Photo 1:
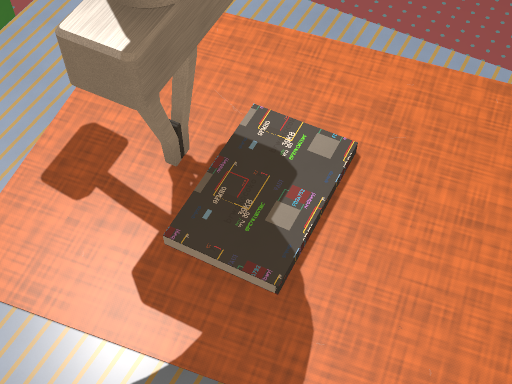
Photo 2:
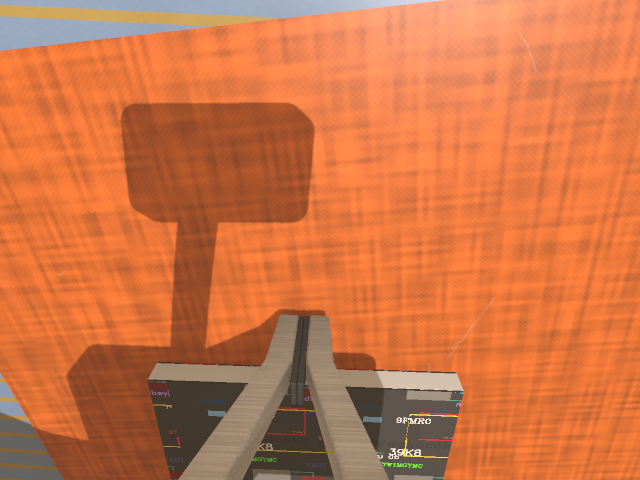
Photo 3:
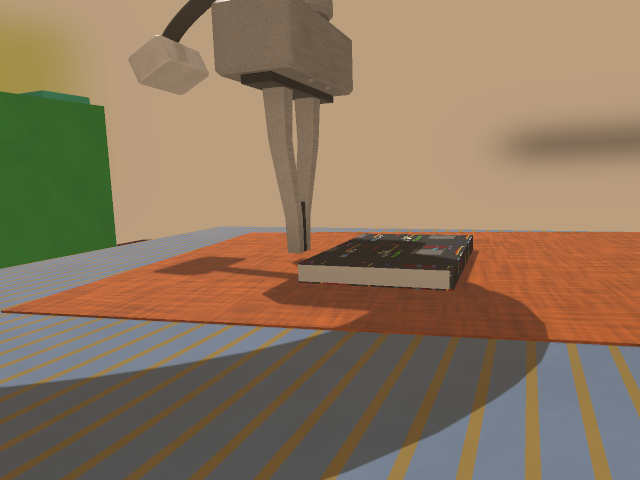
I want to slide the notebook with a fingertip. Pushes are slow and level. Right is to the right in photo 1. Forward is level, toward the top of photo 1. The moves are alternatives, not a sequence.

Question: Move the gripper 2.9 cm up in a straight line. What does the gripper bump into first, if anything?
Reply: Nothing

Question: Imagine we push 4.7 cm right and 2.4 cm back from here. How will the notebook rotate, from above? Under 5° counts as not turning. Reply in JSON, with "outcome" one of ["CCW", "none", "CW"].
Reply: {"outcome": "none"}

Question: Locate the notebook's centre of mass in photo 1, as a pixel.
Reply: (264, 191)

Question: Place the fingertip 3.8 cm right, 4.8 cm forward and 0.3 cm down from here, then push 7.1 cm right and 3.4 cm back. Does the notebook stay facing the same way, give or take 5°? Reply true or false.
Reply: false

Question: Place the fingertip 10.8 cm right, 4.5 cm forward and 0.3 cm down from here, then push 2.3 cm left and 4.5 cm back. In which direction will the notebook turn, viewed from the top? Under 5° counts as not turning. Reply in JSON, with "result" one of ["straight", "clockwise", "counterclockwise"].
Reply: {"result": "straight"}

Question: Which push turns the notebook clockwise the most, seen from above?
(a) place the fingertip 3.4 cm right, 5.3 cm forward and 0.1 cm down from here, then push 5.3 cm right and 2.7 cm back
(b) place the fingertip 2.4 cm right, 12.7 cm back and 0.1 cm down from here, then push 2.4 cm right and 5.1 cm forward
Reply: (a)

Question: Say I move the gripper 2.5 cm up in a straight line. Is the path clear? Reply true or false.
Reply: true

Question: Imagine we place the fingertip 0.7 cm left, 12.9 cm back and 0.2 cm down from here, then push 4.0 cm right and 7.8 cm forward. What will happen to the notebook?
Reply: It slides, and turns clockwise by about 10° (seen from above).

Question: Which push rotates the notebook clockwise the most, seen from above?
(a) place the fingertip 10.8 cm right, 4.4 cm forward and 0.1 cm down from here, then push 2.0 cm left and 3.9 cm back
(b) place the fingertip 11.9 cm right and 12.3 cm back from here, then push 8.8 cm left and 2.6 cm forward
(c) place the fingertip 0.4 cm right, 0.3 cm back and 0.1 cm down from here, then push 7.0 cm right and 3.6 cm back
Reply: (b)

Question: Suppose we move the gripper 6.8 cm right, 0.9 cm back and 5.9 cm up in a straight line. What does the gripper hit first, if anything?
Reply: Nothing

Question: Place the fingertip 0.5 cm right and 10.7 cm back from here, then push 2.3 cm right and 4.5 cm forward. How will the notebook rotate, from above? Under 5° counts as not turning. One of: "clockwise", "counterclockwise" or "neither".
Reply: clockwise

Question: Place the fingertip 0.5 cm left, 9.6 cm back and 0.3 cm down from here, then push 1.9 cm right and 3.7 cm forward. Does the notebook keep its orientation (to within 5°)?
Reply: No.
